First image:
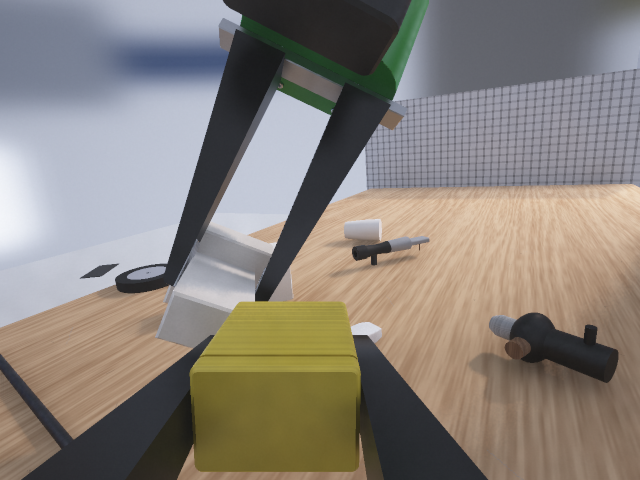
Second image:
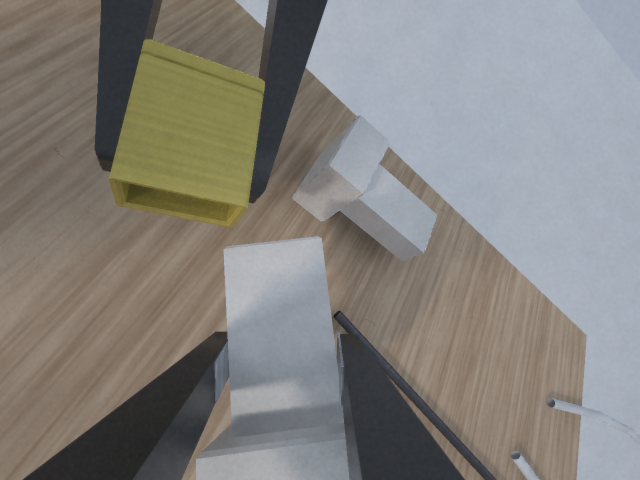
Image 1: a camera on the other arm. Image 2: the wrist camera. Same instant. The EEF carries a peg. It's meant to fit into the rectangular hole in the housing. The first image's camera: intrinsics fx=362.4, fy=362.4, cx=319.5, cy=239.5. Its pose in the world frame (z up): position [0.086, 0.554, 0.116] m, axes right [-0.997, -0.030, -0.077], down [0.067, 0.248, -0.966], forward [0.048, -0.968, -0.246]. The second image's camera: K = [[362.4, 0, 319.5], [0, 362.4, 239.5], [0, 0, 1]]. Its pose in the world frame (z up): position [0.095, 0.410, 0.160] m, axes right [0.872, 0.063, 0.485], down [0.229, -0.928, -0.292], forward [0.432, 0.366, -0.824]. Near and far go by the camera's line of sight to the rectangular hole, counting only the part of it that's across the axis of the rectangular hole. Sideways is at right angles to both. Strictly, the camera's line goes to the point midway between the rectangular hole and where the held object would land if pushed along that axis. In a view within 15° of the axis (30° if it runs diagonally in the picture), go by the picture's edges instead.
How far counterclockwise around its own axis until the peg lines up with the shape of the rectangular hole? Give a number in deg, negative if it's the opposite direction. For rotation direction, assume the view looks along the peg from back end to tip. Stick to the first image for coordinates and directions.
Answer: -24
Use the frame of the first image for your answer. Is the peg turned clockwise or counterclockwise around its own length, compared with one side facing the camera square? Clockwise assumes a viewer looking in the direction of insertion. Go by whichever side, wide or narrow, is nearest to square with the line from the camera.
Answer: Counterclockwise
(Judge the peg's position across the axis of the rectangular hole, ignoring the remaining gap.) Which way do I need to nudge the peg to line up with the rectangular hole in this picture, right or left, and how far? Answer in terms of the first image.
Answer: Right, 26 mm
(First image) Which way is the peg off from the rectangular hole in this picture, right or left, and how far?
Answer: Left, 26 mm
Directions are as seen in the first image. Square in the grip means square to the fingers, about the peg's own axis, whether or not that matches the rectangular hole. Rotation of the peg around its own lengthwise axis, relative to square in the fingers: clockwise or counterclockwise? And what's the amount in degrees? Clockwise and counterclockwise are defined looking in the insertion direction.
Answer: 0 degrees
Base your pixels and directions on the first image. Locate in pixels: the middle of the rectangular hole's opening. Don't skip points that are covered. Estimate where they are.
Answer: (291, 337)
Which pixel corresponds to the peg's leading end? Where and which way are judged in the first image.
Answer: (205, 328)
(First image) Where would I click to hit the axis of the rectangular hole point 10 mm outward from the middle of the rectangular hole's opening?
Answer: (293, 325)
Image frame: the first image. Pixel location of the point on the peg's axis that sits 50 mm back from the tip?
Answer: (219, 278)
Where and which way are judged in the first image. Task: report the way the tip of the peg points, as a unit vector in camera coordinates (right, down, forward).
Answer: [0.17, 0.23, -0.96]
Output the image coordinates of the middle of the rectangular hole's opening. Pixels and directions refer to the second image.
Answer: (180, 206)
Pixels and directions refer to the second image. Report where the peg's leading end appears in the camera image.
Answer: (275, 248)
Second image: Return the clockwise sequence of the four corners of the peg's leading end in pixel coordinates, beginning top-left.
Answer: (227, 246), (318, 236), (317, 249), (238, 258)
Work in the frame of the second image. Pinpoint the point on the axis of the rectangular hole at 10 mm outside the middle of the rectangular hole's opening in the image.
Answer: (173, 240)
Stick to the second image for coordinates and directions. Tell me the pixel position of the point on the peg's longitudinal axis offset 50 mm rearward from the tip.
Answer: (291, 427)
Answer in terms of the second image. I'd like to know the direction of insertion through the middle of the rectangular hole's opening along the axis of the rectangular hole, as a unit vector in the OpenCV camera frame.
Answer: [0.08, -0.96, 0.26]
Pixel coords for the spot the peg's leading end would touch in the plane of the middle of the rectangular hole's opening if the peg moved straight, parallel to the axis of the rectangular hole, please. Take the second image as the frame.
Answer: (278, 226)
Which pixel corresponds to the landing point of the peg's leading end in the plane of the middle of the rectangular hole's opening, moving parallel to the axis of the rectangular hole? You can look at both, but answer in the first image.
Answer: (198, 337)
